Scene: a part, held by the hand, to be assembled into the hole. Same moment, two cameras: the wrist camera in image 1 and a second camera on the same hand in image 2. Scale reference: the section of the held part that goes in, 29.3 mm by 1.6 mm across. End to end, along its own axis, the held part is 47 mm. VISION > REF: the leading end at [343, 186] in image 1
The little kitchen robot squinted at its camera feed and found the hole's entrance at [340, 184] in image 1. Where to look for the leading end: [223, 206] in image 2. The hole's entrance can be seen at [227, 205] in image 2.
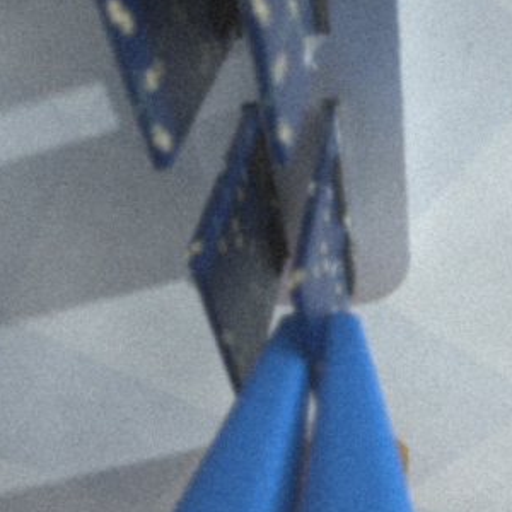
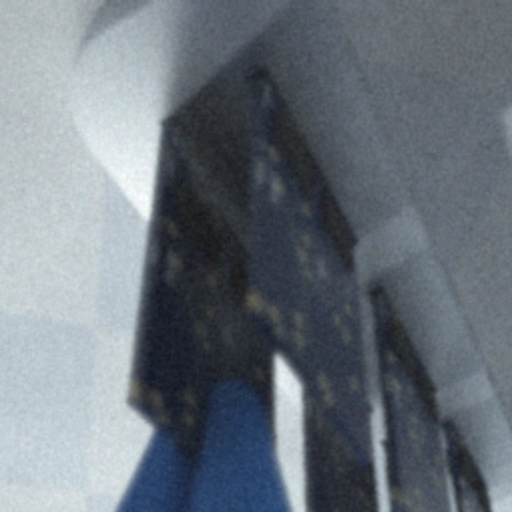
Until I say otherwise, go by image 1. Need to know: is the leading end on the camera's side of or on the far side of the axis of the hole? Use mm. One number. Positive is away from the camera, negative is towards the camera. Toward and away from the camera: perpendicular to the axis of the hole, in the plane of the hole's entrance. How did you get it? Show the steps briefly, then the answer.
Image 1: leading end at [343, 186], hole at [340, 184]
Image 2: leading end at [223, 206], hole at [227, 205]
Let g be the gap along the axis, d the offset away from image 1's camera, and s the offset to the right in image 1
s ≈ 0.5 mm
In image 1 it looks 0.2 mm out along the axis: 0.51 g + 0.86 d = 0.2
In image 2 it looks 0.1 mm out along the axis: 0.61 g - 0.75 d + 0.25 s = 0.1
Solving: g = 0.1 mm, d = 0.1 mm
Answer: 0.1

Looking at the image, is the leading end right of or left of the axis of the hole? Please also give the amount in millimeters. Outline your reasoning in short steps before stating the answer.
Leading end at [343, 186], hole at [340, 184]
Gap along the axis ≈ 0.2 mm
Pushed straight in, it lands at [343, 186]
Its miss has a component of 2.9 px right
Scale that way ≈ 5.64 px/mm
Offset = 2.9 / 5.64 = 0.5 mm
Answer: 0.5 mm right

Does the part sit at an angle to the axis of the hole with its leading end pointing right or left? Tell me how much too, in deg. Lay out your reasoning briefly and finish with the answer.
Leading end at [343, 186]
30 mm back along its center line: [326, 293]
If it were straight, that would be at [327, 293]
The difference has a component of 0.9 px left
At about 6.83 px/mm, that's 0.9 / 6.83 = 0.1 mm
Its tail end leans asin(0.1 / 30) = 0° that way
Answer: 0 degrees
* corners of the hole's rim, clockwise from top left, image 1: [319, 98], [338, 97], [357, 255], [342, 256]
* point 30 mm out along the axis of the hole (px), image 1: [324, 291]
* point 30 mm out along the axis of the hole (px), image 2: [219, 360]
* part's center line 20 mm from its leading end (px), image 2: [219, 304]
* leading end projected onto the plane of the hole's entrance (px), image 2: [223, 205]

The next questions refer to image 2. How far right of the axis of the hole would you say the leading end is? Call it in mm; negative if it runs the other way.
-0.5
